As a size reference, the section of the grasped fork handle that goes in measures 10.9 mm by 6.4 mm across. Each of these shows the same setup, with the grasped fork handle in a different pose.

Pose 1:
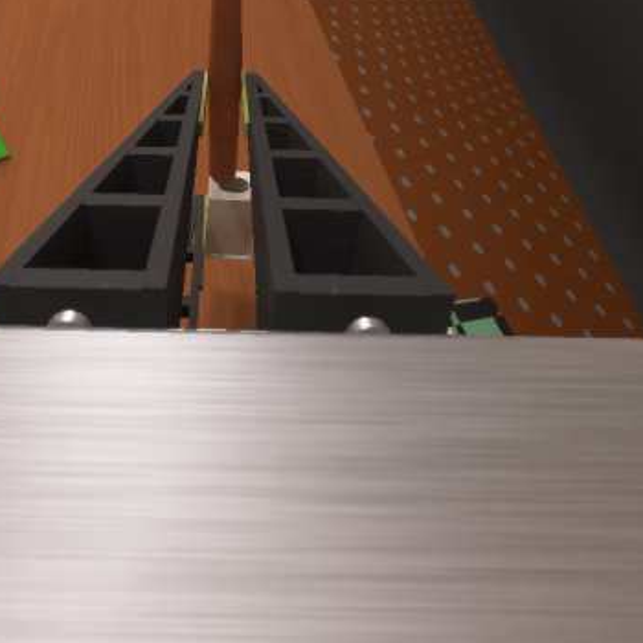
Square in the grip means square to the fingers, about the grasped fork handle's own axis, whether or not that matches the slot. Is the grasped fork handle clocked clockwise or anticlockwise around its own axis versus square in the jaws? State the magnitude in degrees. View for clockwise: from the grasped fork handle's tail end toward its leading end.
0°
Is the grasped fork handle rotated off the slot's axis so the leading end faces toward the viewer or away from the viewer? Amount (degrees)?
4° away
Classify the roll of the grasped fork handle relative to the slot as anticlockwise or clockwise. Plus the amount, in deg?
0°
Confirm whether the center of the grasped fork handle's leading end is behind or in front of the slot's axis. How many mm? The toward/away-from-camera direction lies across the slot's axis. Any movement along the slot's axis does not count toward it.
1.6 mm behind
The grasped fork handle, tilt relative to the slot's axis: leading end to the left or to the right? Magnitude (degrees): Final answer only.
3° right
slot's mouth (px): [233, 184]

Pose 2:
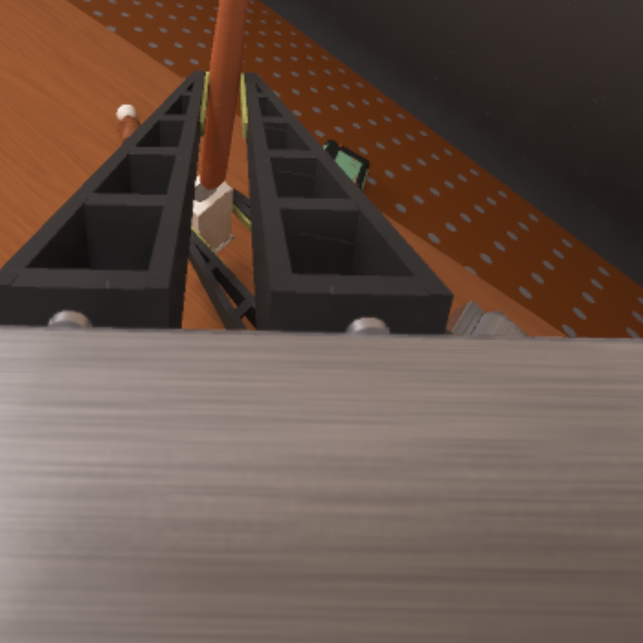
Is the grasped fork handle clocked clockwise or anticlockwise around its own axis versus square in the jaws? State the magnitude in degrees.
31° anticlockwise
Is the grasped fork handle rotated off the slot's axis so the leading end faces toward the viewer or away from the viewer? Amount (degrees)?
4° toward
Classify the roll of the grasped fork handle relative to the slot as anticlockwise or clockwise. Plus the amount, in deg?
14° clockwise
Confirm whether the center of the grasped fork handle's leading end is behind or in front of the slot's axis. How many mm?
4.1 mm in front
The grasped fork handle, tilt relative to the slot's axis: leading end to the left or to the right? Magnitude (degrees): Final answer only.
5° left
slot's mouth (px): [204, 190]

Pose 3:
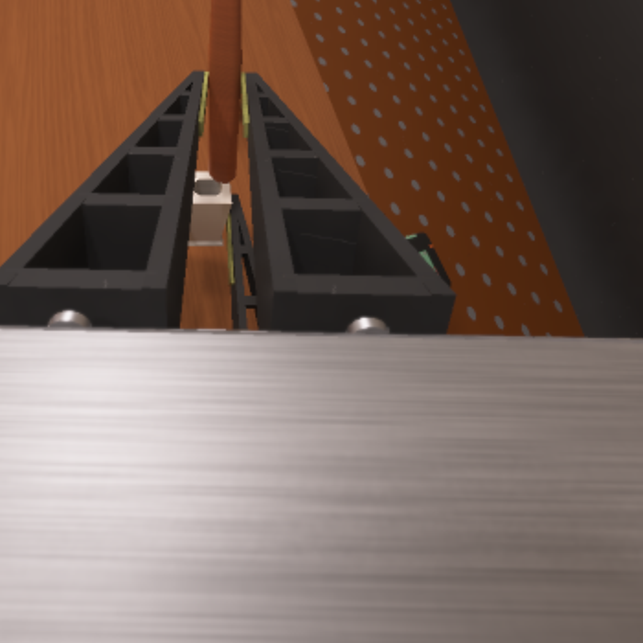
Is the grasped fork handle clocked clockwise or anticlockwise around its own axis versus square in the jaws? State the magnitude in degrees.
11° clockwise
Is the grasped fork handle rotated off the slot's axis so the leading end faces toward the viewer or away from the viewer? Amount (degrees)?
5° toward
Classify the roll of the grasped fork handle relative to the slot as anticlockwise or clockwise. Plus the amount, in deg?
17° clockwise
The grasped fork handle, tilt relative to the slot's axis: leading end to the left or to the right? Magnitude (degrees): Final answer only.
8° right
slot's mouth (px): [207, 187]

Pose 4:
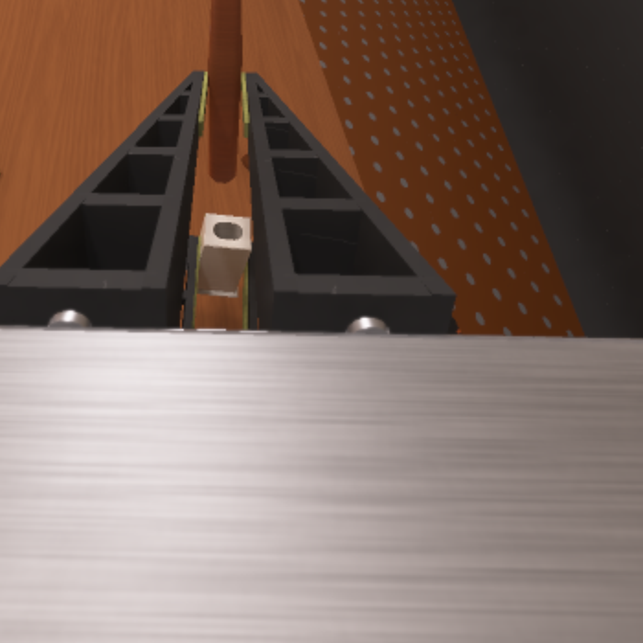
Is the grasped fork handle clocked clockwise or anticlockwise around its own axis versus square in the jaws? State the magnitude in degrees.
0°
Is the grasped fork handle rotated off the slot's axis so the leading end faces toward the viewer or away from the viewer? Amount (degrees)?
2° away
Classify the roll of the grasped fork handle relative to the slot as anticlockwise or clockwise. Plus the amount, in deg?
0°
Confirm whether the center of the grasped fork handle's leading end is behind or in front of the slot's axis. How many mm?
9.4 mm behind
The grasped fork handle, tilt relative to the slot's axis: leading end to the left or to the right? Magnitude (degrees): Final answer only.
8° right
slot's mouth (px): [228, 230]

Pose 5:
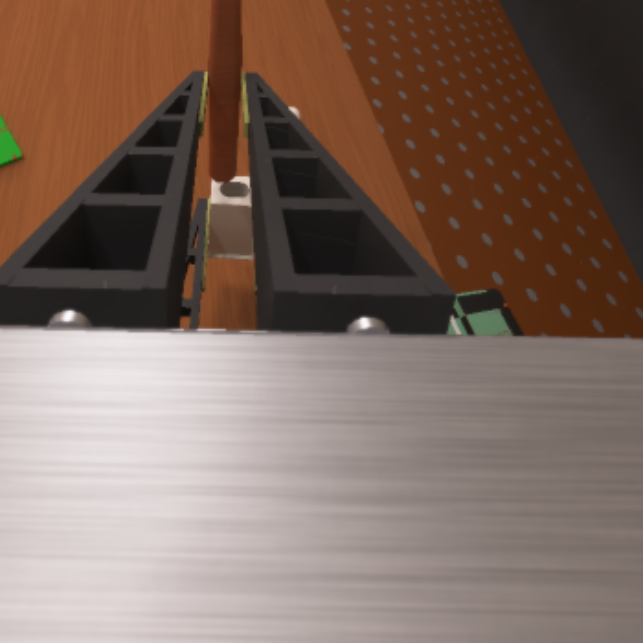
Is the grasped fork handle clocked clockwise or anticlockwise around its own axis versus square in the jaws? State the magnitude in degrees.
0°
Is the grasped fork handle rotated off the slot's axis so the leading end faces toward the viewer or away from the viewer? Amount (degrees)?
1° away
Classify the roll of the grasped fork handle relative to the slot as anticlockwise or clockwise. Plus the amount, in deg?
1° anticlockwise
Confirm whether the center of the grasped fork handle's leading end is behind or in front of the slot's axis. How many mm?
0.7 mm in front
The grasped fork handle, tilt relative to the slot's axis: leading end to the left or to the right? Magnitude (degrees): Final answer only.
2° right
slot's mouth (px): [234, 189]

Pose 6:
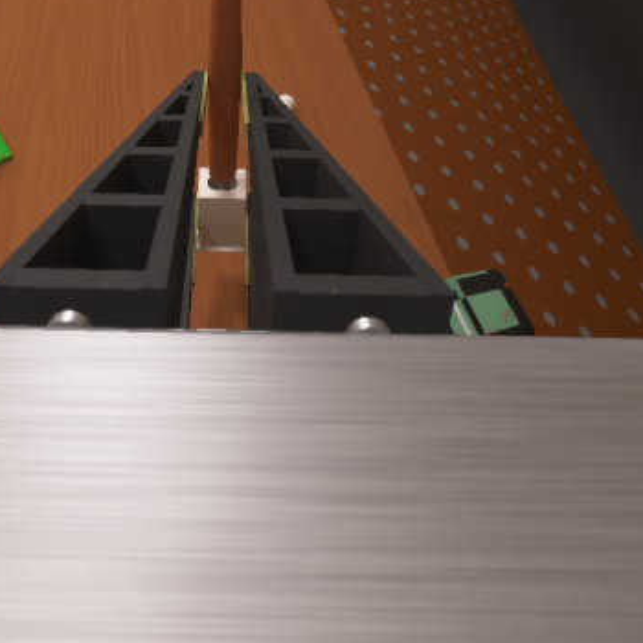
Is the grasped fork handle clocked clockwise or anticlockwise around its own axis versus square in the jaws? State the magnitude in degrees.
0°
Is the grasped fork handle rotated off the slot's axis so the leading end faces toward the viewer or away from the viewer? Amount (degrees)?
0°
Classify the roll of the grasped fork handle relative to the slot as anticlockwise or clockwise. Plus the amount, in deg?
0°
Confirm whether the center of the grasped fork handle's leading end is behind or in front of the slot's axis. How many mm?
0.0 mm
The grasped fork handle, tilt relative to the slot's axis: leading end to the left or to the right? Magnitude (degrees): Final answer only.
0°
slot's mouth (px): [222, 182]

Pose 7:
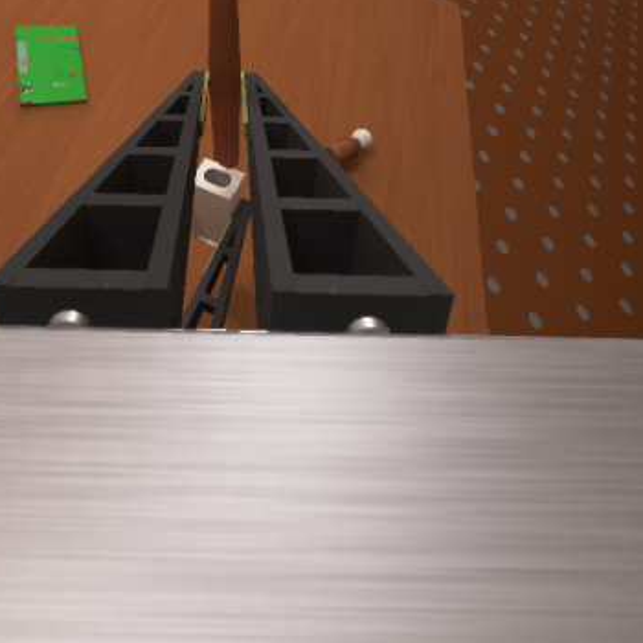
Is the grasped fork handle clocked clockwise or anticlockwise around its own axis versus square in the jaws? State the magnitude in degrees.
25° clockwise
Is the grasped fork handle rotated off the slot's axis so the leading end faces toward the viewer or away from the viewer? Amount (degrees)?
9° away
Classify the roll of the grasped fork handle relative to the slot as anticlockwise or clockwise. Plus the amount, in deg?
0°
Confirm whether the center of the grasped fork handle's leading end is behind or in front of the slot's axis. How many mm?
2.7 mm behind
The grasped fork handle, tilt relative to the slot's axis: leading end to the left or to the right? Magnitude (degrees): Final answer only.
2° right
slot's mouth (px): [217, 177]
